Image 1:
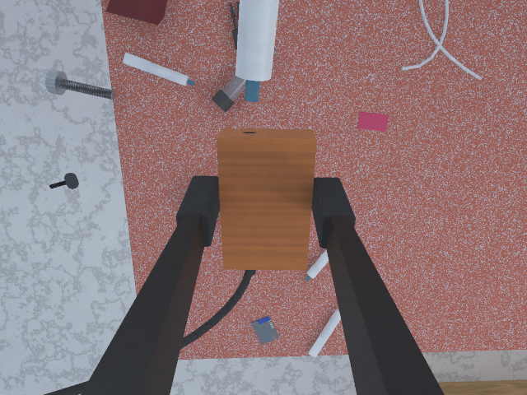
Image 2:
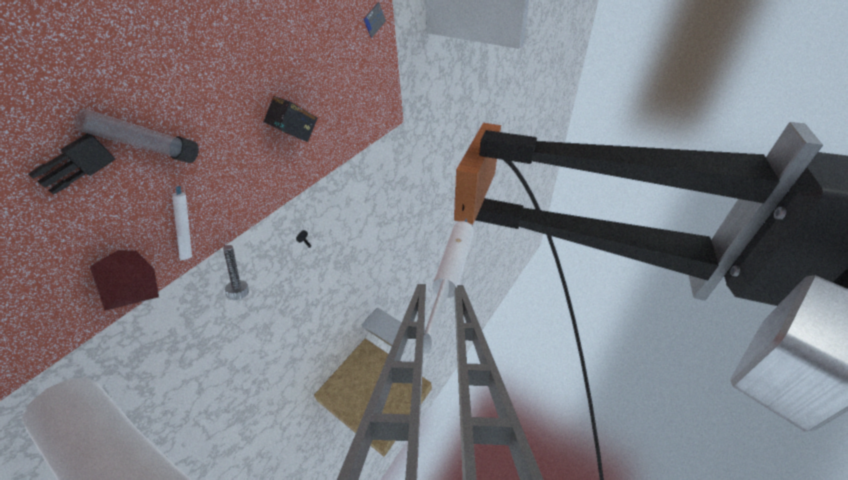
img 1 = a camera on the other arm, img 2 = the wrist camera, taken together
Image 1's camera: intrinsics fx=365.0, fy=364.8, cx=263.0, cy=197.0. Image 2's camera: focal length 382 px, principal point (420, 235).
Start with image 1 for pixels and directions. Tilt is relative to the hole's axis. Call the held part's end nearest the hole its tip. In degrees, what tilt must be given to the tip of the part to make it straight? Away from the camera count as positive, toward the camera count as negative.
-5.8°
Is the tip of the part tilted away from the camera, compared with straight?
Yes
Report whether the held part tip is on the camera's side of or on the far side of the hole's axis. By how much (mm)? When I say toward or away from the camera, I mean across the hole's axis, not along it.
4.8 mm to the camera's side
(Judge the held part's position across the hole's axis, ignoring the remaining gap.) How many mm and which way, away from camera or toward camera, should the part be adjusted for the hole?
4.8 mm away from the camera.
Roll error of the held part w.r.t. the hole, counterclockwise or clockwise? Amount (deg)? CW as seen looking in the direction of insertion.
Hard to tell from this view: somewhere between 26.0 degrees clockwise and 3.0 degrees counterclockwise. I'd look again from closer, or from another side.
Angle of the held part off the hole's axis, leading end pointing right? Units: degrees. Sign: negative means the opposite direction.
-4.9
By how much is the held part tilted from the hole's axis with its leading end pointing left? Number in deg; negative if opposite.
4.9
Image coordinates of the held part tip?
(251, 101)
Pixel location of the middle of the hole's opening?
(249, 132)
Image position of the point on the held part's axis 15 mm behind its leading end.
(255, 50)
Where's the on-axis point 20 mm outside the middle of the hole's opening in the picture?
(248, 70)
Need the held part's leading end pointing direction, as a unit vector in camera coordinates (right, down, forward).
[-0.10, 0.84, 0.54]
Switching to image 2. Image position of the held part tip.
(466, 221)
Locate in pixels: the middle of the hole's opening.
(463, 207)
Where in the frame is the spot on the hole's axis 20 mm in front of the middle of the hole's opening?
(451, 231)
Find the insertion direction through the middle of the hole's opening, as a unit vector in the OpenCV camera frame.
[0.36, -0.63, 0.69]
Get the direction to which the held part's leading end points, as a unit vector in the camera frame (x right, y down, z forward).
[0.27, -0.58, 0.77]
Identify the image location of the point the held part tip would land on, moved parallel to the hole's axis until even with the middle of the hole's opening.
(472, 208)
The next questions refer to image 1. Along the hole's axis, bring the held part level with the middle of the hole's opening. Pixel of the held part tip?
(251, 137)
